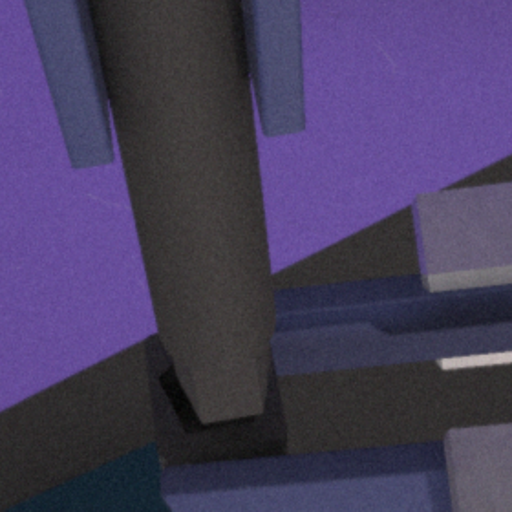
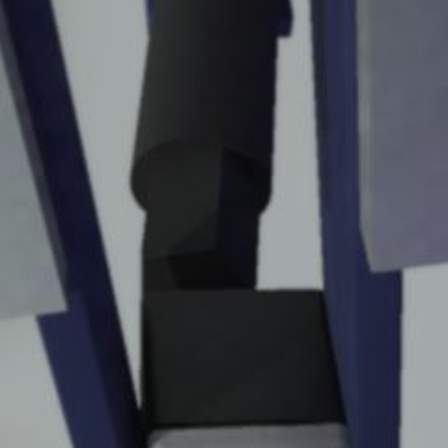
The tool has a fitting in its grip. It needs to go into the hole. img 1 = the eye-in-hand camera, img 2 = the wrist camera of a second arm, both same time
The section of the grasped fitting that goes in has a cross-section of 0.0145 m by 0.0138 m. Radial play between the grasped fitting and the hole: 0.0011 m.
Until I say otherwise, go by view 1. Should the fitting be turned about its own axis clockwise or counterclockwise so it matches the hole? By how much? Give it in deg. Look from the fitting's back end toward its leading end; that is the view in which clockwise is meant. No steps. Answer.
0 degrees
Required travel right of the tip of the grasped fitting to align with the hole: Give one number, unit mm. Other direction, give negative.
-2.1
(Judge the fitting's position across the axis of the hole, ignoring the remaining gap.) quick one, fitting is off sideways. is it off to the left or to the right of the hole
to the right
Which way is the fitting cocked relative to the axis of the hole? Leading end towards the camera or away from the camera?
Towards
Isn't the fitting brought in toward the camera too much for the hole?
Yes
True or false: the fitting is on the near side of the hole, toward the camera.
True
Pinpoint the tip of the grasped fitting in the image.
(227, 384)
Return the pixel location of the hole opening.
(213, 384)
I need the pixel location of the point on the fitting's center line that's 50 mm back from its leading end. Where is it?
(189, 152)
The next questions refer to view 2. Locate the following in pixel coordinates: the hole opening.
(229, 345)
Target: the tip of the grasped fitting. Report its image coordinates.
(192, 287)
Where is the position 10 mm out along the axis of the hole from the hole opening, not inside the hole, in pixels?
(222, 280)
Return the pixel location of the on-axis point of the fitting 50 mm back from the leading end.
(215, 18)
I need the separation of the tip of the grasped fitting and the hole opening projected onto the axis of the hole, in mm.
7.2 mm
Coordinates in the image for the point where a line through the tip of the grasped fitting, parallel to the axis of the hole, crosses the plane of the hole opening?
(196, 334)
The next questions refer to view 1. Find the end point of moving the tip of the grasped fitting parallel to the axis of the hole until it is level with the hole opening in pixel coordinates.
(230, 405)
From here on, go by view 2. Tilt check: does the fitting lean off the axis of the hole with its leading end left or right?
Left
